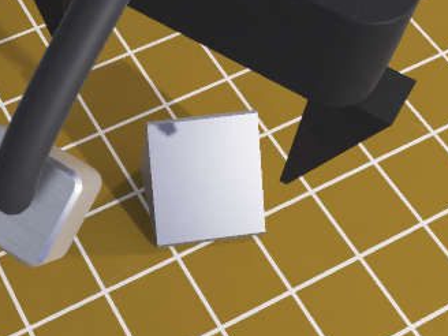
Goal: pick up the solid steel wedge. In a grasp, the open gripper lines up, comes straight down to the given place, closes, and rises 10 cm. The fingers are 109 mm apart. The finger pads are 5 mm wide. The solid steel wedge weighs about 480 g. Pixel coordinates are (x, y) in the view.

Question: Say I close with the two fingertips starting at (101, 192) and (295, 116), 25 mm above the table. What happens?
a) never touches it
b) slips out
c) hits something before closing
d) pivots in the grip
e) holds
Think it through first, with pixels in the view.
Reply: Way in: clear.
The fingers overlap it by 19 mm from their tips.
Width at the pads: 57 mm
Once gripped, the pads press on it about 5° from head-on.
Weight: about 480 g
Center of mass: (201, 174), 9 mm horizontally from the middle of where it's gripped
The pads can hold that.
Answer: e
